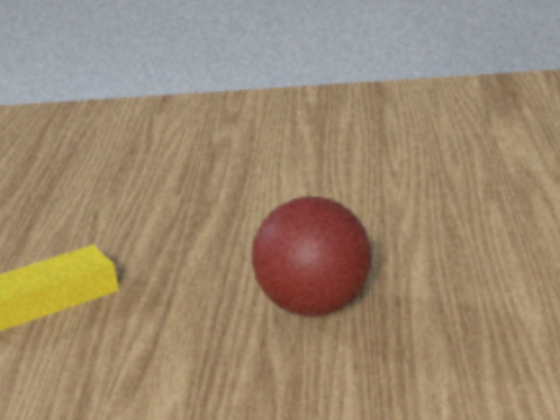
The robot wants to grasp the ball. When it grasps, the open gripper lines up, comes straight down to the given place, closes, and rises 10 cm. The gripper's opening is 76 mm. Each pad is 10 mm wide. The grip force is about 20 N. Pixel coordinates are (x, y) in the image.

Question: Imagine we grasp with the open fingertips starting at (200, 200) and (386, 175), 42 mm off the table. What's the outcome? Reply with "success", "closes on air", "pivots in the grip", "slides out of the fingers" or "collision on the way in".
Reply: closes on air
